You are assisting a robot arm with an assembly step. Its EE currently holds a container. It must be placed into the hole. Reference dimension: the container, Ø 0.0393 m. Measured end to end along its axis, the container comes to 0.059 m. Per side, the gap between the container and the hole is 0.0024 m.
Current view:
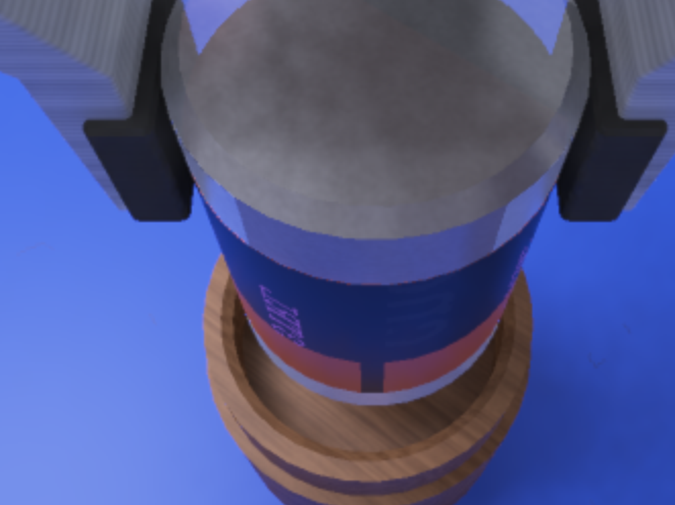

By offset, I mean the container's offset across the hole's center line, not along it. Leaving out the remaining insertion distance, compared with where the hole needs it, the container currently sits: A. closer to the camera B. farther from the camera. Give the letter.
B

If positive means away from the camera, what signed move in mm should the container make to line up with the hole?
-1.3 mm

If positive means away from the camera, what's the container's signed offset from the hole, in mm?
+1.3 mm

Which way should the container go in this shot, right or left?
It should go left.

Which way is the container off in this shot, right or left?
It's off to the right.

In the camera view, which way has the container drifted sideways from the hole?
To the right
